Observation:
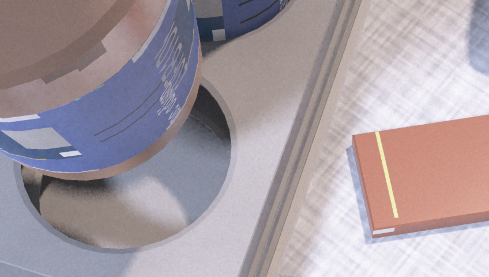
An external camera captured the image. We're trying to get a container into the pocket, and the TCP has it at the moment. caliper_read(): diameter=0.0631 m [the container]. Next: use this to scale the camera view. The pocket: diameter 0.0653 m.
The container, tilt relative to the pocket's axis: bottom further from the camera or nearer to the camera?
Further
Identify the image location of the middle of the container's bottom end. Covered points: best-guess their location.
[84, 63]
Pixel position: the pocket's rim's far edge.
[98, 63]
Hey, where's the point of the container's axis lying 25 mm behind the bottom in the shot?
[69, 42]
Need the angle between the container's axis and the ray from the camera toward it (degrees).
15
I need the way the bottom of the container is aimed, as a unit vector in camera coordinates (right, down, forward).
[0.01, 0.15, 0.99]
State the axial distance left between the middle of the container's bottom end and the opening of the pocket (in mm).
51.9
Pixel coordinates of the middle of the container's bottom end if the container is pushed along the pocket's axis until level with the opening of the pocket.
[112, 152]
